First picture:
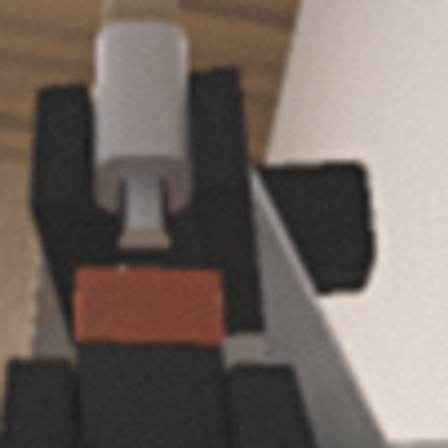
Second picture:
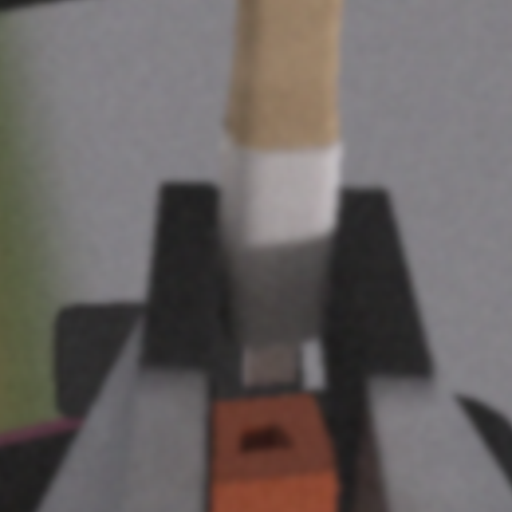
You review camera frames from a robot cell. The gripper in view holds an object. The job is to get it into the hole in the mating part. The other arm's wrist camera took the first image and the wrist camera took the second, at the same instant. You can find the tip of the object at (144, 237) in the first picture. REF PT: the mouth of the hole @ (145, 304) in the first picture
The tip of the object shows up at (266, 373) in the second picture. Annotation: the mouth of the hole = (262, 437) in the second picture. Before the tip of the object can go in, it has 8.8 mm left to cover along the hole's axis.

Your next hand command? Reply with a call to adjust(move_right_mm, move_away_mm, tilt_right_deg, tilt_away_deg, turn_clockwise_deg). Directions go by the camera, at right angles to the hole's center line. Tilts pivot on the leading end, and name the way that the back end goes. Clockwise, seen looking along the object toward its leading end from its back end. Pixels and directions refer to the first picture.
adjust(0.0, -0.1, 0, 0, 0)
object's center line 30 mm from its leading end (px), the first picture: (140, 47)
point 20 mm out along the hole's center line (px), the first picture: (142, 159)
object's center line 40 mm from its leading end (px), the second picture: (287, 23)
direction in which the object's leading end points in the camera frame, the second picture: [-0.02, 0.93, 0.37]
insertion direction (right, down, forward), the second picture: [-0.02, 0.93, 0.37]
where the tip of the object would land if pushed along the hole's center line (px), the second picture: (263, 438)
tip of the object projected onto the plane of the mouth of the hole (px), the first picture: (145, 304)
